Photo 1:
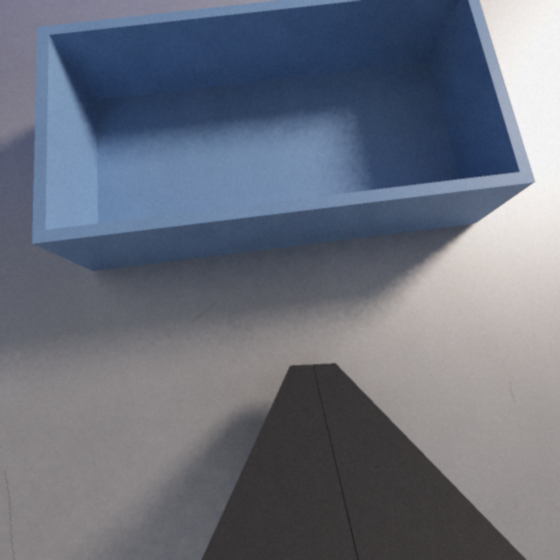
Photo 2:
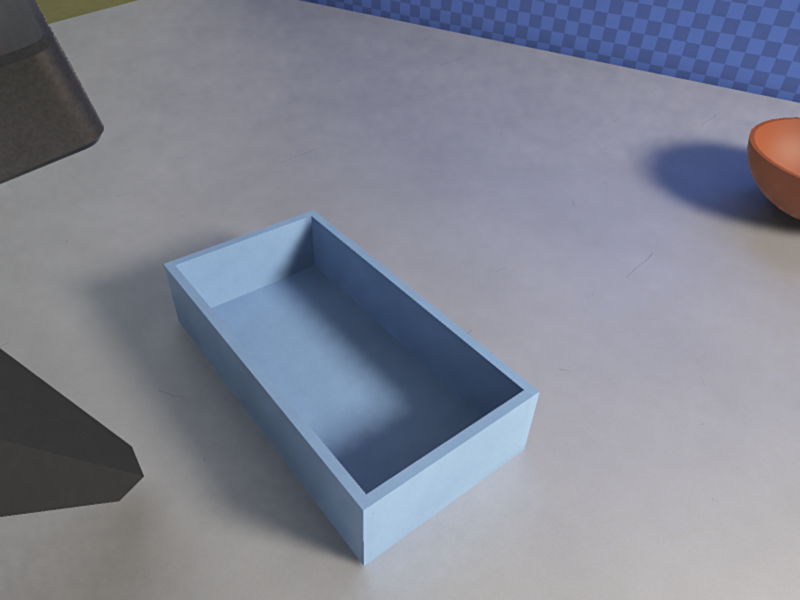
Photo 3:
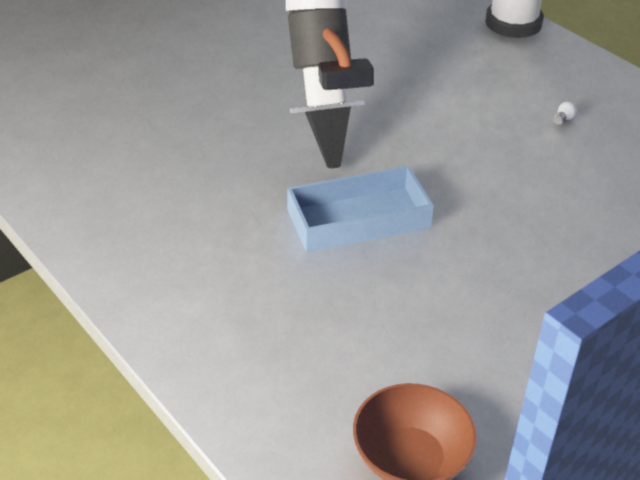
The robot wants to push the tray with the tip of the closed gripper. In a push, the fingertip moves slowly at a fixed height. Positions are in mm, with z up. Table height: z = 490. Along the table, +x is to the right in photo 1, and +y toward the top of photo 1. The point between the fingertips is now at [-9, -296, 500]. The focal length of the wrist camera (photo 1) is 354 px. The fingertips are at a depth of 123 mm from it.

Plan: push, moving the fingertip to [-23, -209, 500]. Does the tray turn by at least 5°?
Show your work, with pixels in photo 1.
The push goes from [312, 377] to [272, 153].
In photo 1, it goes mostly up.
The center of mass is at [273, 140].
The push's line passes through the center of mass.
Pushing up, through the center of mass, slides it with almost no turn.
Answer: No

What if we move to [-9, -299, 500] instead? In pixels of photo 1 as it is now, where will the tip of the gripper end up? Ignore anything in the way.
[312, 386]
